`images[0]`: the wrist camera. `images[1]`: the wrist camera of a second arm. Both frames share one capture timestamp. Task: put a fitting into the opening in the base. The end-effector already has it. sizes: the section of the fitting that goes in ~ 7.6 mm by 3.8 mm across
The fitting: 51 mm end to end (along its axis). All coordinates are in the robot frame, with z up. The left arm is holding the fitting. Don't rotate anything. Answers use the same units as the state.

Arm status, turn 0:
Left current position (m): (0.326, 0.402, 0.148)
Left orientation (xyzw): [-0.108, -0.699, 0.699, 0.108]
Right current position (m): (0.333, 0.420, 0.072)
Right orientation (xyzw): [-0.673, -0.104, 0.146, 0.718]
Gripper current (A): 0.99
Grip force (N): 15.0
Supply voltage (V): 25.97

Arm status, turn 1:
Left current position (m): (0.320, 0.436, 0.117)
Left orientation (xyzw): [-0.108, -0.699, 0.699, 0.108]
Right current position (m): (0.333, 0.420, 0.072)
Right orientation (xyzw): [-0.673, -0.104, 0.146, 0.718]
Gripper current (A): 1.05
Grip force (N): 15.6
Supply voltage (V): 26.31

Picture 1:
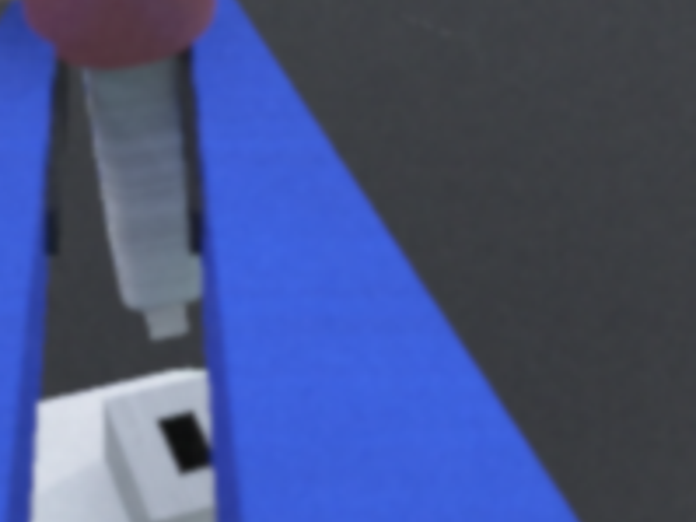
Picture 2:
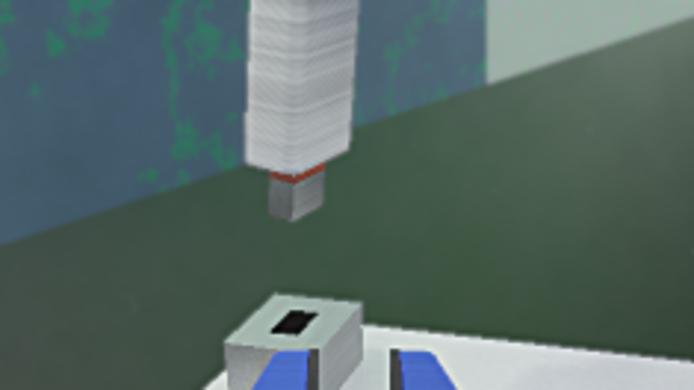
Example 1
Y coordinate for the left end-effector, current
0.436 m
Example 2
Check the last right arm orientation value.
[-0.673, -0.104, 0.146, 0.718]
